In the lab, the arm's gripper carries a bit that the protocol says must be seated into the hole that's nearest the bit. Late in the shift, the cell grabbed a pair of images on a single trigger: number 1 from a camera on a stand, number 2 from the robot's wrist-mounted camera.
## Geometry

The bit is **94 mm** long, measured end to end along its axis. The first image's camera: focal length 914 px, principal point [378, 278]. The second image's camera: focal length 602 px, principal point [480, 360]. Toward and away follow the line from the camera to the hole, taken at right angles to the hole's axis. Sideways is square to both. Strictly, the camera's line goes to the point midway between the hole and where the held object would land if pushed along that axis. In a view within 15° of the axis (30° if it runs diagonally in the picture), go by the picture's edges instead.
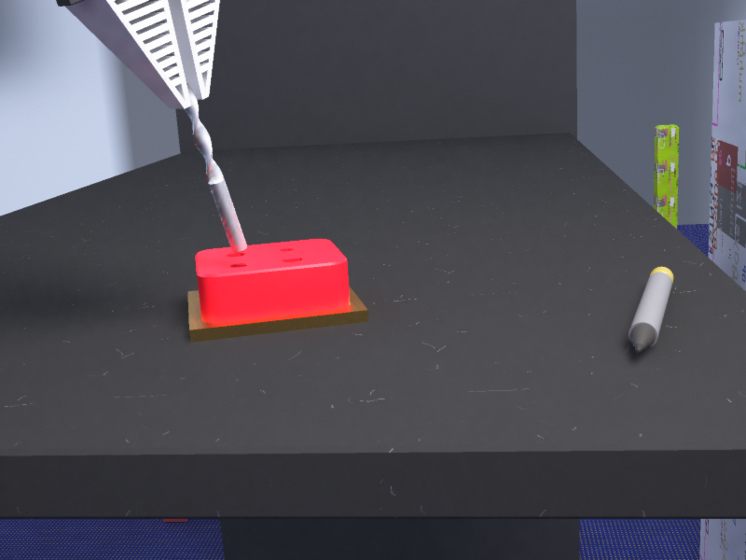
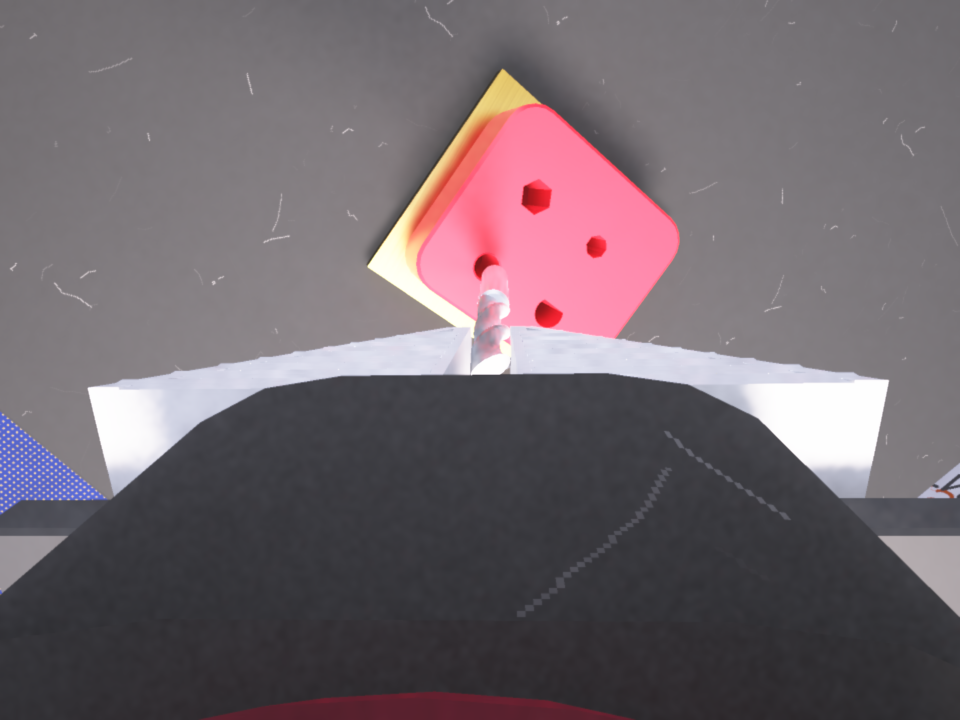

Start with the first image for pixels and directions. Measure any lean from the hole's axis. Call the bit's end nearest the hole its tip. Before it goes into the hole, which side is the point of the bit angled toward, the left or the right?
It's angled toward the right.

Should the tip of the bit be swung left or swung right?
It should be swung left.

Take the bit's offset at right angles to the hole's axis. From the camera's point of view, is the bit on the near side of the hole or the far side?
The near side.

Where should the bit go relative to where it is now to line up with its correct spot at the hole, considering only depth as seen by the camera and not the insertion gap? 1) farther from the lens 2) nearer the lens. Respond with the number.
1

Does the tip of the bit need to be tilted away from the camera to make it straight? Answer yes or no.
no

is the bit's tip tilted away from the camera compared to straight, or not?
yes

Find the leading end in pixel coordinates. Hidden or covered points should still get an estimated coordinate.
[240, 250]

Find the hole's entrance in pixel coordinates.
[238, 265]

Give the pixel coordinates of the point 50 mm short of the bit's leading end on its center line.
[211, 165]

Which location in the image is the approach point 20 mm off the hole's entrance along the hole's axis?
[235, 229]

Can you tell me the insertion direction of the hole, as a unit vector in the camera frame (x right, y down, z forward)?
[0.06, 0.97, 0.24]

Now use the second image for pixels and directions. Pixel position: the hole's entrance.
[487, 267]

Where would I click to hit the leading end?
[494, 277]

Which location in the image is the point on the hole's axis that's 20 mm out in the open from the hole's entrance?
[504, 276]

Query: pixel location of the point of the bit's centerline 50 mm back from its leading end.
[493, 312]

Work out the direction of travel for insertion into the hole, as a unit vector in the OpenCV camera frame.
[-0.26, -0.28, 0.92]

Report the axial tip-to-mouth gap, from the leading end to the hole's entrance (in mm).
8.8 mm

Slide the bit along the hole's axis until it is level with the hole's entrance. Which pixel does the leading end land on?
[487, 273]

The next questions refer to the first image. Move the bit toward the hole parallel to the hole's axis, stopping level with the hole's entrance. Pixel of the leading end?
[241, 265]
